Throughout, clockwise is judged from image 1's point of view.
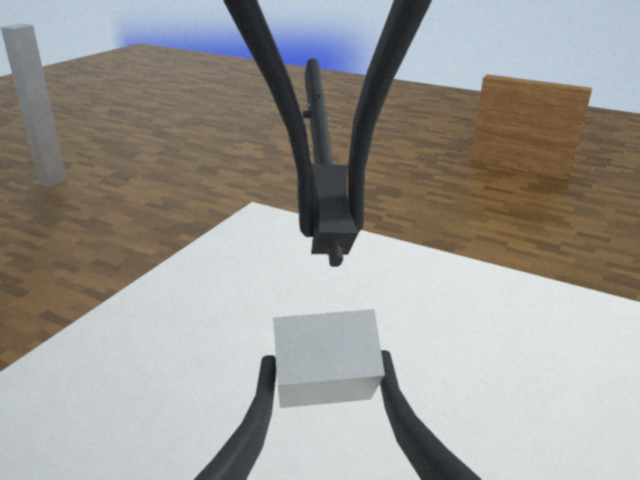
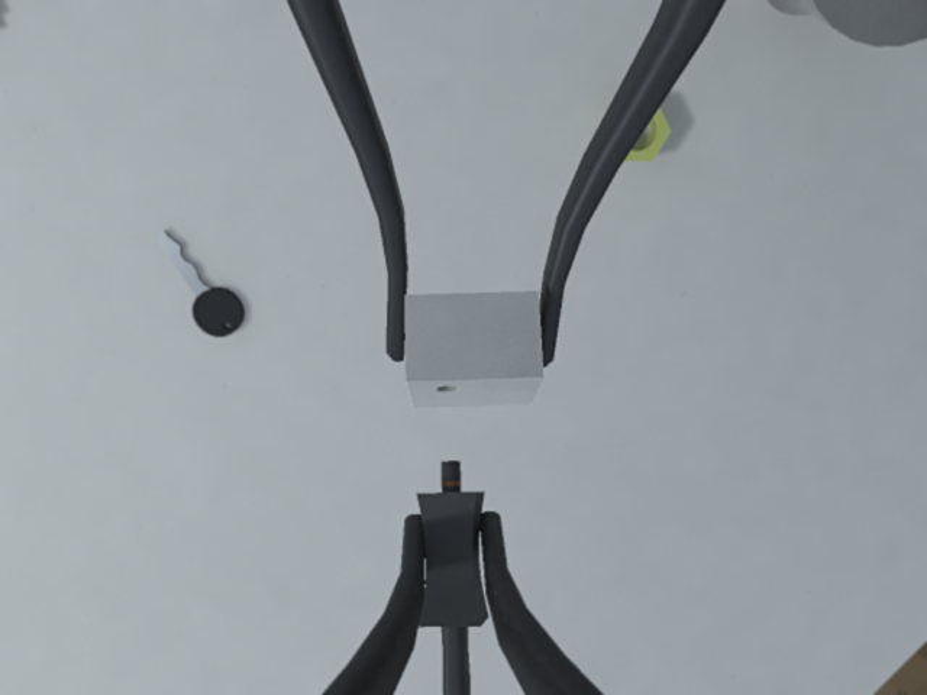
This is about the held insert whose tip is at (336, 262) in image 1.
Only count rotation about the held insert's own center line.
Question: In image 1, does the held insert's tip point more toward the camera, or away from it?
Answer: Toward
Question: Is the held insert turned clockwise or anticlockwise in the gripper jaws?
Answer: Clockwise
